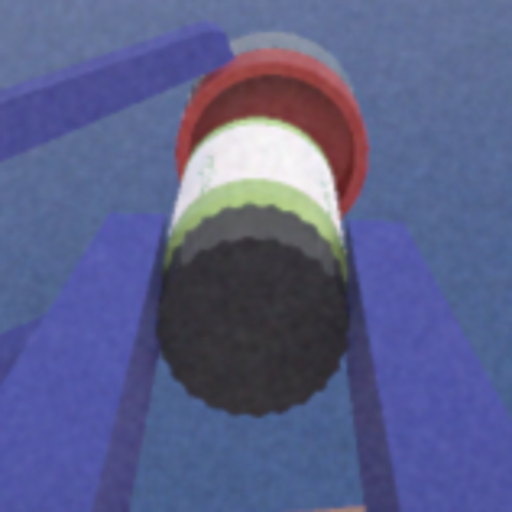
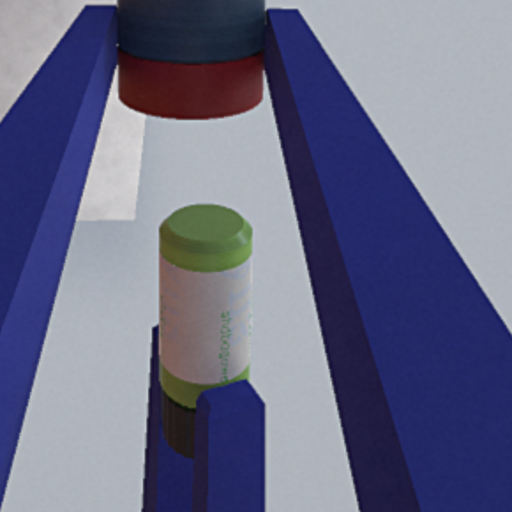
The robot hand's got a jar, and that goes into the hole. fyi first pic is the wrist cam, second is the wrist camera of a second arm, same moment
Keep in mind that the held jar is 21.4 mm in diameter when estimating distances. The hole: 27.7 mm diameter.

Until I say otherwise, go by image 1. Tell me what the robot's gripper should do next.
Move the jar 3.2 mm down in the image. Then push it straight in.

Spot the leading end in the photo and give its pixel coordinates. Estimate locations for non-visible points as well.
(257, 188)

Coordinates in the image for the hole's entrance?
(272, 156)

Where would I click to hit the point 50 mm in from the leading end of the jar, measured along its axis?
(253, 316)

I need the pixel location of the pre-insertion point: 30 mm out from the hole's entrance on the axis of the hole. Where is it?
(272, 210)

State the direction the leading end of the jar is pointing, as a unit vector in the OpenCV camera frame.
[0.01, -0.29, 0.96]

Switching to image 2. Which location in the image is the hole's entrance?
(190, 95)

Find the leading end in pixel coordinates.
(205, 221)

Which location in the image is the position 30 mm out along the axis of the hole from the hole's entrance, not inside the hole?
(189, 221)

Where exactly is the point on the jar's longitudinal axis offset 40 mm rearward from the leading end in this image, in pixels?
(204, 377)

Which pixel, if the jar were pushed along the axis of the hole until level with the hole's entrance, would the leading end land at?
(207, 97)

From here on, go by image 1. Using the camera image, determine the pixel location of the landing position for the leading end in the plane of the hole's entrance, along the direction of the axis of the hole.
(259, 138)

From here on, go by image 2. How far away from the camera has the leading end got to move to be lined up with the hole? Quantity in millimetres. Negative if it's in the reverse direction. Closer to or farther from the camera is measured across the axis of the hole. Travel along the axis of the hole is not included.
0.7
